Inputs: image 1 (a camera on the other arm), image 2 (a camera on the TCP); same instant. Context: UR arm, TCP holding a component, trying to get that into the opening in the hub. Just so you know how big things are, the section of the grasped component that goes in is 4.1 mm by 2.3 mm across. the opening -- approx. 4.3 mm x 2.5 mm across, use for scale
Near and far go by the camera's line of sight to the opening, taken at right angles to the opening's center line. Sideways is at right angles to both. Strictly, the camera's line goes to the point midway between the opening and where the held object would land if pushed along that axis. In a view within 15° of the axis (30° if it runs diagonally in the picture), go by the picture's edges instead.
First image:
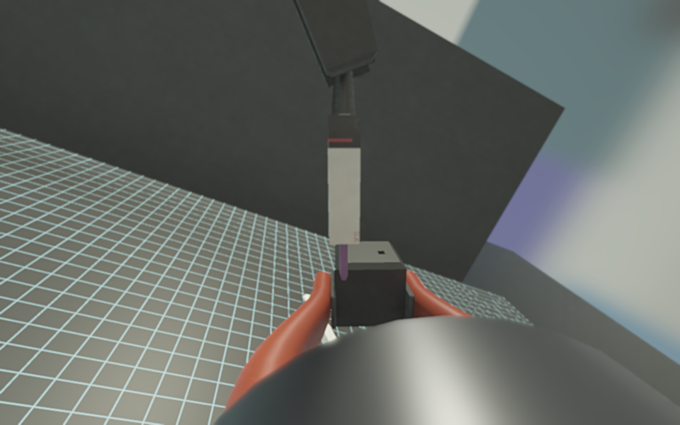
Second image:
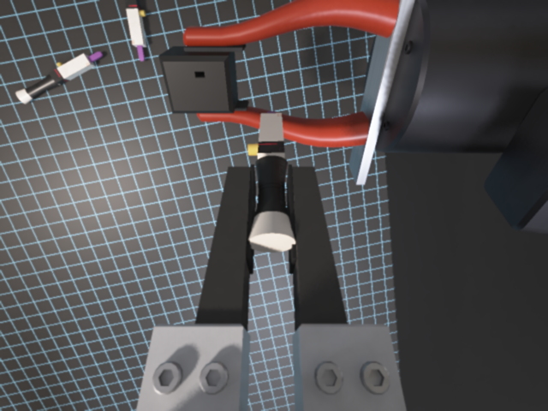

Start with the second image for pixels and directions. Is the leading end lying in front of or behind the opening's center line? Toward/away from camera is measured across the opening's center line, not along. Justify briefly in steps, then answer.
The second image: leading end at [271, 112], opening at [199, 74]
The first image: leading end at [343, 278], opening at [381, 252]
Let g be the gap along the axis, d the offset away from the second image's camera, and s the offset to the right in the second image
s ≈ 36.2 mm
In the second image it looks -10.1 mm out along the axis: 0.33 g + 0.86 d - 0.38 s = -10.1
In the first image it looks -8.3 mm out along the axis: 0.95 g + 0.07 d - 0.3 s = -8.3
Solving: g = 2.5 mm, d = 3.3 mm
=> Behind

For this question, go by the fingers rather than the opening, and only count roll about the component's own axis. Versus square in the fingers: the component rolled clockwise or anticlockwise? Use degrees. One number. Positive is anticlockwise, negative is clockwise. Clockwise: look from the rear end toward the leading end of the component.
2

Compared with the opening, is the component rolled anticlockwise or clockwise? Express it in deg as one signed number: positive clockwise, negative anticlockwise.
-2

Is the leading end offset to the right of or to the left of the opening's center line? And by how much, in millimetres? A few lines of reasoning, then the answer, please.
Leading end at [271, 112], opening at [199, 74]
Gap along the axis ≈ 2.6 mm
Pushed straight in, it lands at [271, 110]
Its miss has a component of 79.0 px to the right
Scale that way ≈ 2.18 px/mm
Offset = 79.0 / 2.18 = 36.2 mm
=> 36.2 mm right

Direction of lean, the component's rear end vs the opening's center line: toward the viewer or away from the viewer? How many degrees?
0°

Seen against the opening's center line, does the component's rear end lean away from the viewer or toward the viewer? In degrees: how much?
0°

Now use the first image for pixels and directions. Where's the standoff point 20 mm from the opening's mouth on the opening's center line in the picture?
[382, 203]

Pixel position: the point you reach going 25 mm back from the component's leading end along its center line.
[343, 197]

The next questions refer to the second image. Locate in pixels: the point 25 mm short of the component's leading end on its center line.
[271, 135]

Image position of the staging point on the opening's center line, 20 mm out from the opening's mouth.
[189, 88]

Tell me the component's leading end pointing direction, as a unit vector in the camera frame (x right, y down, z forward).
[0.00, -0.63, 0.78]

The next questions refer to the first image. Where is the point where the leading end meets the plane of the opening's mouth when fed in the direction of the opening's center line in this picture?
[343, 286]
